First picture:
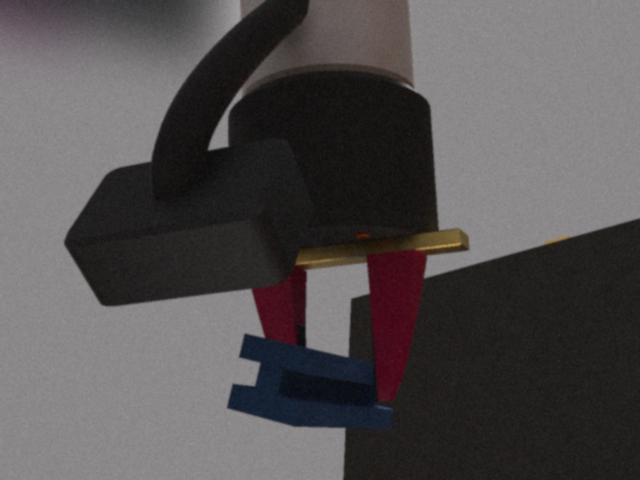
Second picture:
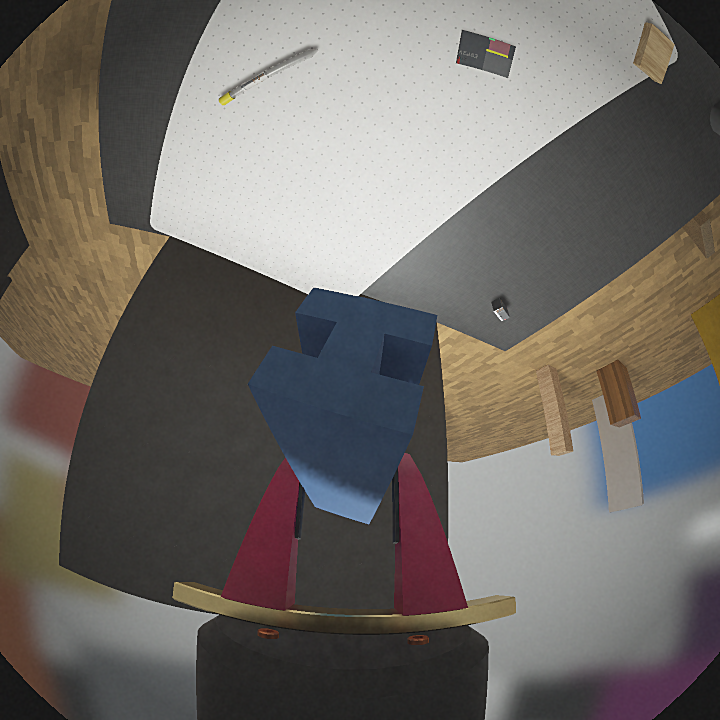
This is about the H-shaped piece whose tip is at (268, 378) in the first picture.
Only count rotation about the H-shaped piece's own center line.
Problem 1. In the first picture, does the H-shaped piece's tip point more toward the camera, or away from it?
toward
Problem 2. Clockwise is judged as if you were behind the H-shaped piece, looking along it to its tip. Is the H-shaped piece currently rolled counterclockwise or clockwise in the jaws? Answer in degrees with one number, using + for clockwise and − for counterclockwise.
-16
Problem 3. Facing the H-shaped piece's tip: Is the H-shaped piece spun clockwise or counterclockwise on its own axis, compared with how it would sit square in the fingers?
clockwise
